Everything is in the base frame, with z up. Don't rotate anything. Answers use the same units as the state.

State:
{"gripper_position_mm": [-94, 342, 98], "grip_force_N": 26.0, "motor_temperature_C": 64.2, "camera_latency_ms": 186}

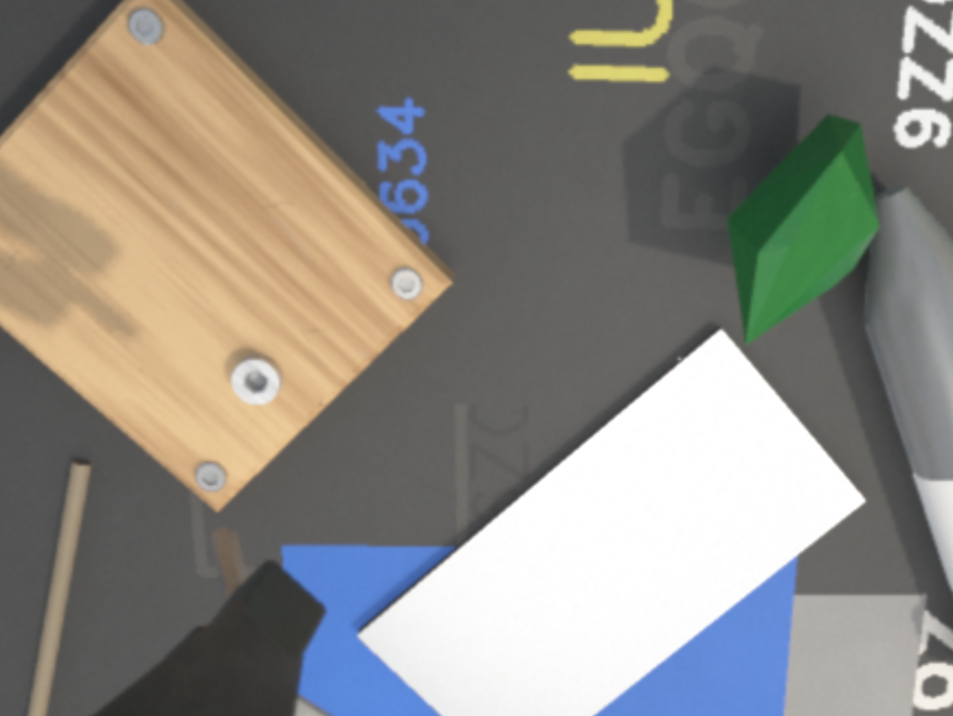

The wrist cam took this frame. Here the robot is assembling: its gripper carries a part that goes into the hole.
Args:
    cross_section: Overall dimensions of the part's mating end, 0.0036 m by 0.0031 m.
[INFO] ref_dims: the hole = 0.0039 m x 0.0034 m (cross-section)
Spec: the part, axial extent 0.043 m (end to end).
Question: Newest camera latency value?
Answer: 186 ms
